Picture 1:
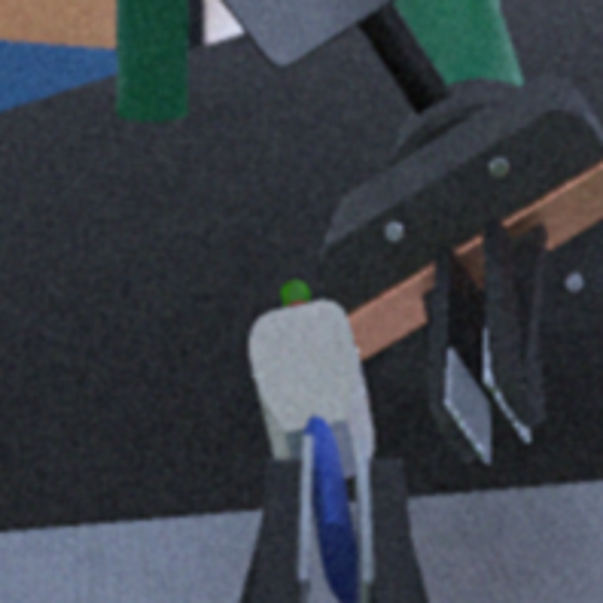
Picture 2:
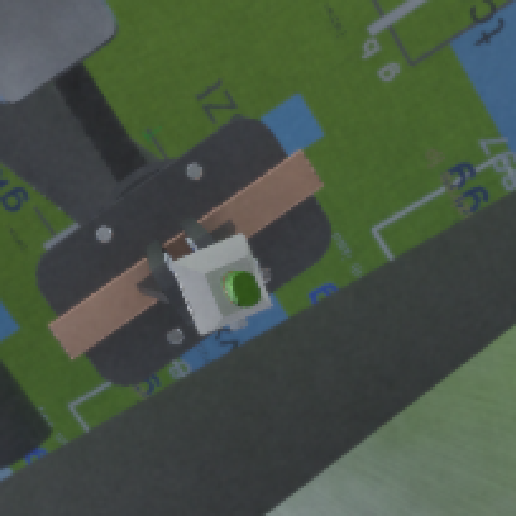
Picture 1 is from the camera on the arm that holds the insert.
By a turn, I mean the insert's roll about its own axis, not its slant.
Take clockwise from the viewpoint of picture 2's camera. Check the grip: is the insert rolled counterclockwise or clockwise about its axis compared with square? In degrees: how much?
Clockwise, 12 degrees
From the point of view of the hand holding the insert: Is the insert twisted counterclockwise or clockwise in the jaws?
Counterclockwise
